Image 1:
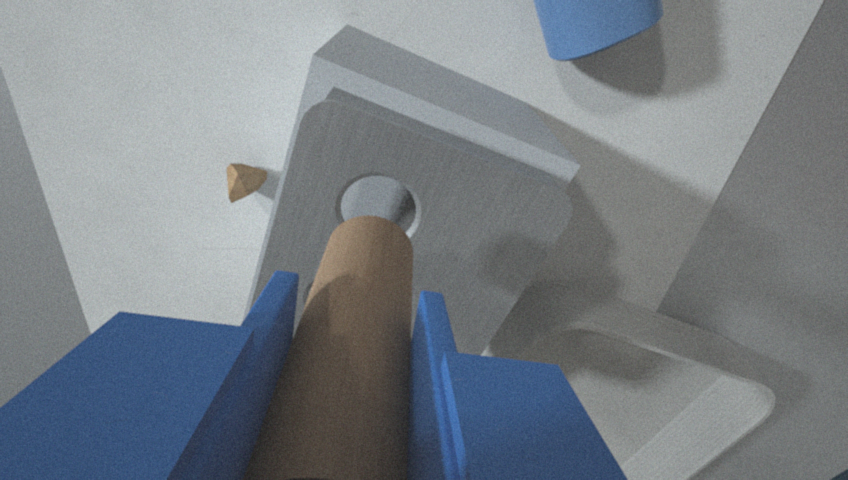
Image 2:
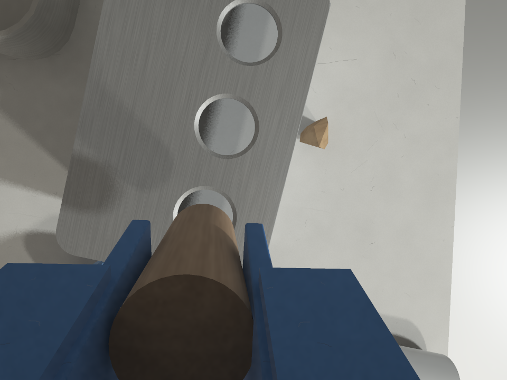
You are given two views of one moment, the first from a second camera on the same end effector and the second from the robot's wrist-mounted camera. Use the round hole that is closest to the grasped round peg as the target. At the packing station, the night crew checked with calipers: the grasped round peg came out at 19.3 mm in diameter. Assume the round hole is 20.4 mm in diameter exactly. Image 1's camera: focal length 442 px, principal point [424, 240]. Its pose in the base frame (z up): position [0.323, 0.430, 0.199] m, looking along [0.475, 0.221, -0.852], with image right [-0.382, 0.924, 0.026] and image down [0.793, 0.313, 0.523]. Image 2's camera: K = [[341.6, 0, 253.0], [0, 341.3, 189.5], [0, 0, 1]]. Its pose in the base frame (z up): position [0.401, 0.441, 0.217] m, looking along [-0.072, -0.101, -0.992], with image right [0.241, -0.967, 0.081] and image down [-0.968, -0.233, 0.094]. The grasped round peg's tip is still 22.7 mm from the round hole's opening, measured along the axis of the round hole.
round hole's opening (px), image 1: [378, 212]
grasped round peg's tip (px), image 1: [370, 253]
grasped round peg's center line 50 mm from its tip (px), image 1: [330, 462]
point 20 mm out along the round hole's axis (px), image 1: [373, 252]
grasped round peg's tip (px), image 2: [202, 235]
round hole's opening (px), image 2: [205, 217]
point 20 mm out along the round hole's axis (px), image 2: [201, 228]
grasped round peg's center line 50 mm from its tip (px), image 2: [189, 315]
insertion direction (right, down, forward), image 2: [-0.08, -0.09, 0.99]
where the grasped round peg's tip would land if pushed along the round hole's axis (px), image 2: [206, 221]
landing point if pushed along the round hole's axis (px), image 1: [377, 207]

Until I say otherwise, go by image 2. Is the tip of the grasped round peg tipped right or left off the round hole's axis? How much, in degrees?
left, 1.4 deg

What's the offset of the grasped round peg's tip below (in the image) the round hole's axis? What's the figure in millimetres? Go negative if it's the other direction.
1.4

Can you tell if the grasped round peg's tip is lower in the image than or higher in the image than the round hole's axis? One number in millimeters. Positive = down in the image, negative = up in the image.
1.4

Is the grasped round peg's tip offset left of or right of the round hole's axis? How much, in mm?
right, 0.5 mm

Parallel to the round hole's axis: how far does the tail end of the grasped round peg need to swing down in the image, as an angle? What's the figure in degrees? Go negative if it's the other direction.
-1.4
